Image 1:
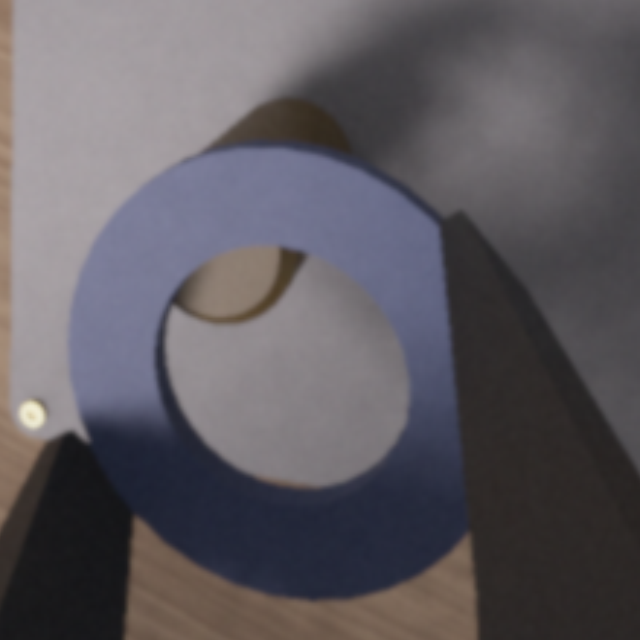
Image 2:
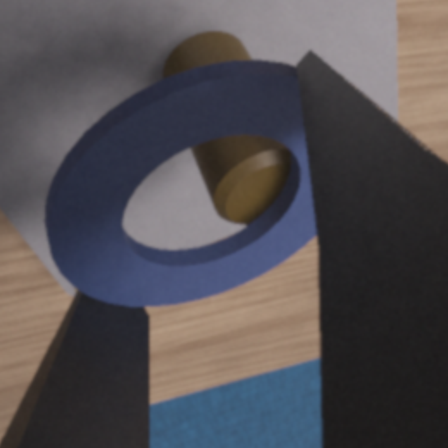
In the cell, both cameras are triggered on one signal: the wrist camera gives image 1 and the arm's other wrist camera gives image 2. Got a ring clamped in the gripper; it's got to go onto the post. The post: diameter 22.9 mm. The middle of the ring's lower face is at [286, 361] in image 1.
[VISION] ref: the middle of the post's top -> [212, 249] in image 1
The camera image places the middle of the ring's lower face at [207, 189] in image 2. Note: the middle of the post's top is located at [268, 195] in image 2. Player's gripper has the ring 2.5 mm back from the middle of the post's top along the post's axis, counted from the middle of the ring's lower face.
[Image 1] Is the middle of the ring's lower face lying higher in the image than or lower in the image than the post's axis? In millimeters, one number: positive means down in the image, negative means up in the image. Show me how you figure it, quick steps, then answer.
Leading end at [286, 361], post at [212, 249]
Gap along the axis ≈ 2.5 mm
Pushed straight on, it lands at [290, 352]
Its miss has a component of 95.0 px down in the image
Scale that way ≈ 7.14 px/mm
Offset = 95.0 / 7.14 = 13.3 mm
Answer: 13.3
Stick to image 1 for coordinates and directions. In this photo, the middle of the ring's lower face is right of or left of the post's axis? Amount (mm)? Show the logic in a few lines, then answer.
Leading end at [286, 361], post at [212, 249]
Gap along the axis ≈ 2.5 mm
Pushed straight on, it lands at [290, 352]
Its miss has a component of 78.0 px right
Scale that way ≈ 7.07 px/mm
Offset = 78.0 / 7.07 = 11.0 mm
Answer: 11.0 mm right
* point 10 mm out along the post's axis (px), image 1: [188, 277]
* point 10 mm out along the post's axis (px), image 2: [288, 234]
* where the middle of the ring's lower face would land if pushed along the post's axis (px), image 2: [203, 179]
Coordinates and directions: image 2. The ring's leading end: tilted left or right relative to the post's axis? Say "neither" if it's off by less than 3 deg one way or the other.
neither
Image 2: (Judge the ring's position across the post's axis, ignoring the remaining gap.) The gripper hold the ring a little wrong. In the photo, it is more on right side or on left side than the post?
Left side
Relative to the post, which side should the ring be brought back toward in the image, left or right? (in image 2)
Right
